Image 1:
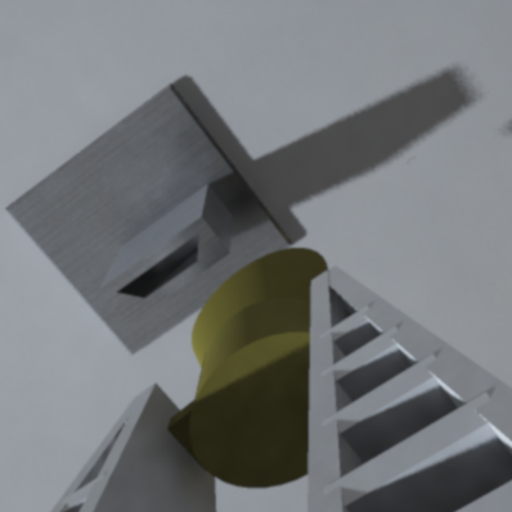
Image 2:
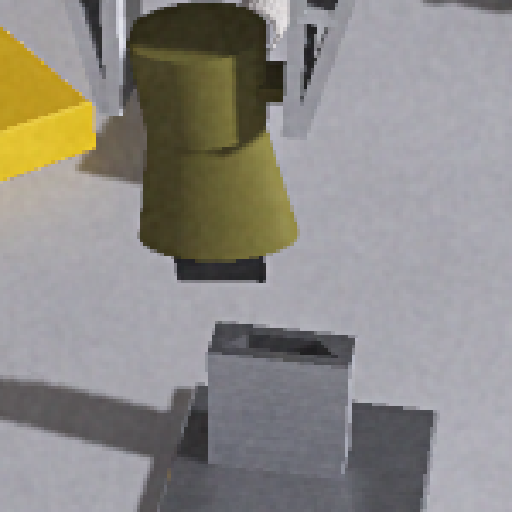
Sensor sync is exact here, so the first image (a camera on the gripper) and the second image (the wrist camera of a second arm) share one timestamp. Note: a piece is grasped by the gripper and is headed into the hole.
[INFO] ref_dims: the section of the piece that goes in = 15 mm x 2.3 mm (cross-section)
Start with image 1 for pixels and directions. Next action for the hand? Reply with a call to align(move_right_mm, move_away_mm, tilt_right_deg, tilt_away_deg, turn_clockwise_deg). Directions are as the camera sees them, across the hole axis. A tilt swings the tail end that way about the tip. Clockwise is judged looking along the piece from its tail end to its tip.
align(-16.6, -0.3, -1, 5, 3)
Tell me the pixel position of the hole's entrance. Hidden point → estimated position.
(164, 271)
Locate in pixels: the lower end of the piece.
(256, 290)
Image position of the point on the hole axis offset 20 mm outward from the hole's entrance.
(150, 318)
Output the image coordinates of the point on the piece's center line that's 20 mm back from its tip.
(263, 331)
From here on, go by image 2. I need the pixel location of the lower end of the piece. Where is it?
(223, 277)
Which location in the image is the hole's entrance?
(281, 344)
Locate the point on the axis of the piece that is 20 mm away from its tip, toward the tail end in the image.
(212, 177)
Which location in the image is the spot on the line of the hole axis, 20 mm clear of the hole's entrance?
(284, 241)
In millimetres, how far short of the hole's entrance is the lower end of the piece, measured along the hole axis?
3.3 mm
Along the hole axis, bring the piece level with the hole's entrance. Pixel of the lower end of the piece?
(223, 294)
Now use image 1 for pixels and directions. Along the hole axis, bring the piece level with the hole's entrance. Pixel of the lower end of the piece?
(256, 283)
